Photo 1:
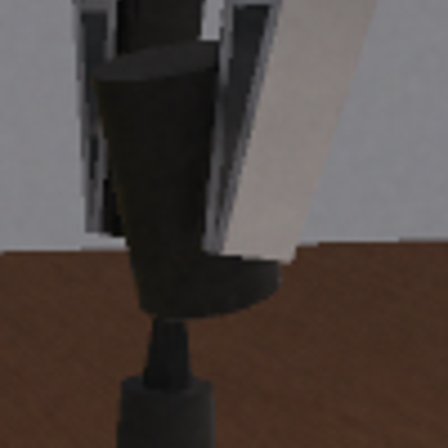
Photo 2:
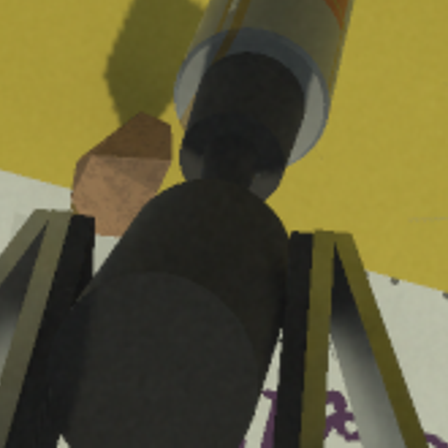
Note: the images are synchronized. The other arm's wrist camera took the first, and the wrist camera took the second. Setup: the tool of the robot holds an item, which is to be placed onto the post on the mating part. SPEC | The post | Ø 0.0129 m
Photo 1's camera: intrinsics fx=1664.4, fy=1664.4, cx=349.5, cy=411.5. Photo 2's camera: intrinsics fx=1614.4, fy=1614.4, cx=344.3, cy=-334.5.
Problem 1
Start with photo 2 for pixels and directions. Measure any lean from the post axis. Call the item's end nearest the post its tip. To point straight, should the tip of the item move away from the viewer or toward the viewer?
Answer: toward

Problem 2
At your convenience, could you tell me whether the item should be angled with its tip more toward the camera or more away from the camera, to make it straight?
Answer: Toward

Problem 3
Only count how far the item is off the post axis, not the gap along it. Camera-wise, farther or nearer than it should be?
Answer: Farther
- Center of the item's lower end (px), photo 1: [210, 293]
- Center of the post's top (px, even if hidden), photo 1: [169, 315]
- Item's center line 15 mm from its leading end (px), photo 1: [188, 178]
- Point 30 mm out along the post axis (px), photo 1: [178, 69]
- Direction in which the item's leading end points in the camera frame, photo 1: [0.14, 0.90, 0.41]
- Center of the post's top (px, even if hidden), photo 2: [217, 204]
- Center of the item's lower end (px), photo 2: [208, 267]
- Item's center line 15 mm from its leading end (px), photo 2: [182, 319]
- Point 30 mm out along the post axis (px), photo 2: [155, 393]
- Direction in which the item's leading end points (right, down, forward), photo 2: [0.08, 0.05, 1.00]
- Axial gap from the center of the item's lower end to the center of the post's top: 2.4 mm
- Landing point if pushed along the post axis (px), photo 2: [212, 254]
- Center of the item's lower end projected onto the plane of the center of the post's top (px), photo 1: [209, 312]

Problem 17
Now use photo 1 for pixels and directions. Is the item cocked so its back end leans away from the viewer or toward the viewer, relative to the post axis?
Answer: Toward

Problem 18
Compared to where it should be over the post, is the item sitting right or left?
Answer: right

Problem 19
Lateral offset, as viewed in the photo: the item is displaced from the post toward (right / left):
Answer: Right
